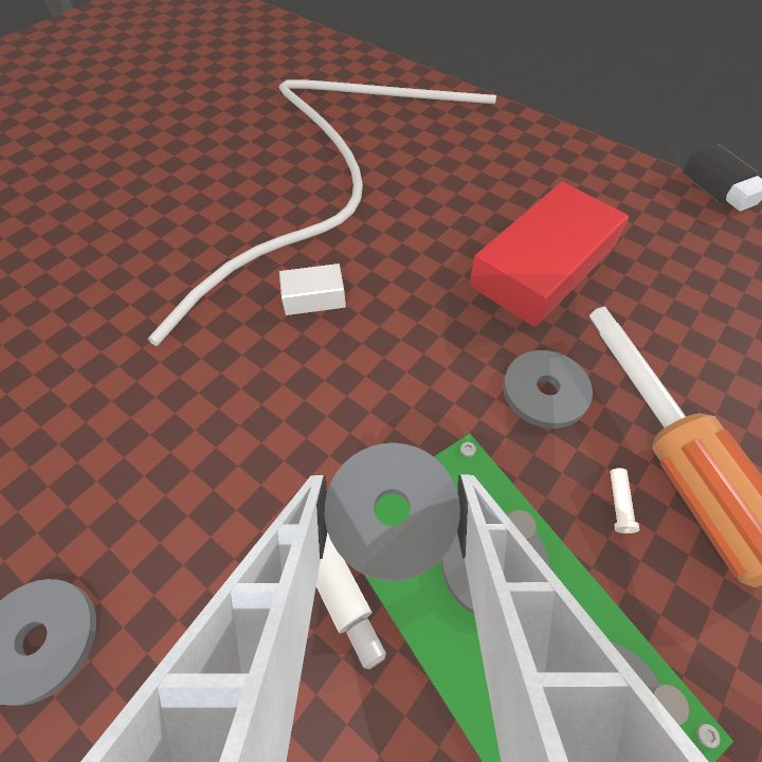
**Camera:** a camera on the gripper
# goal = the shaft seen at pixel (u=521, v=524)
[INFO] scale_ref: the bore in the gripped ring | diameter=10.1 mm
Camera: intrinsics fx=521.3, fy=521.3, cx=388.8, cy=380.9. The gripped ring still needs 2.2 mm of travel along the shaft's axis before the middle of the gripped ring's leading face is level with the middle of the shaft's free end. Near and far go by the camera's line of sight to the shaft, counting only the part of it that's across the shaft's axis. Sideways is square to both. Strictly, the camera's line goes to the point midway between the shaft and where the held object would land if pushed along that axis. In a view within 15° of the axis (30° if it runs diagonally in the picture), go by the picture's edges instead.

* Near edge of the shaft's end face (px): [517, 537]
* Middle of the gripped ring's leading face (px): [392, 511]
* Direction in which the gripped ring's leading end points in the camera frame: [0.02, 0.44, 0.90]
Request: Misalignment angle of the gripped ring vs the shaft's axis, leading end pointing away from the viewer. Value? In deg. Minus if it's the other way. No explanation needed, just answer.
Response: +7
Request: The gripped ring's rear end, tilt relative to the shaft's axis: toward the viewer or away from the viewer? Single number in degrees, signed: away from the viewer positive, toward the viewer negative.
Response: -7
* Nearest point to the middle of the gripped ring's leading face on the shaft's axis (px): [523, 521]
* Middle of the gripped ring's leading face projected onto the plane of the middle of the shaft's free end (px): [392, 513]
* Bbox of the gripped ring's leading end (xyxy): [326, 448, 458, 581]
